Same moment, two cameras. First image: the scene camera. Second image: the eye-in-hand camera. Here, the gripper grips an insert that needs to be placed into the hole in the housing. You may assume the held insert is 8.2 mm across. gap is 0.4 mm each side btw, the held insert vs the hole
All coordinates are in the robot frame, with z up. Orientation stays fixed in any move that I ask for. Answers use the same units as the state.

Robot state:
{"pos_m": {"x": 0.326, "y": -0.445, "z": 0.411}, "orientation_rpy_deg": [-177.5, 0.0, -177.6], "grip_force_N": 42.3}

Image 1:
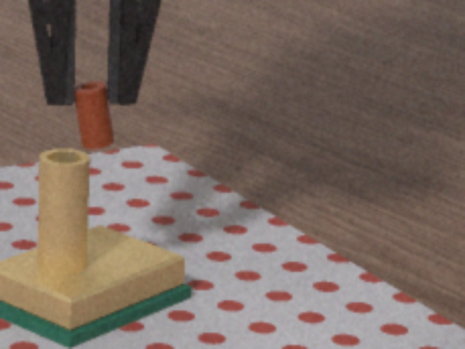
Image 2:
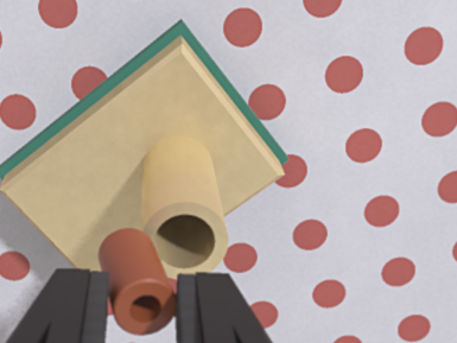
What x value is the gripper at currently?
0.326 m
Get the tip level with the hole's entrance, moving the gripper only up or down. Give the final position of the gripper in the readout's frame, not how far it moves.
{"x": 0.326, "y": -0.445, "z": 0.408}
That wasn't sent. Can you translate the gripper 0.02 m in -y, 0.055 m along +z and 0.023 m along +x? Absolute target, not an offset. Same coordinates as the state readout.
{"x": 0.349, "y": -0.465, "z": 0.466}
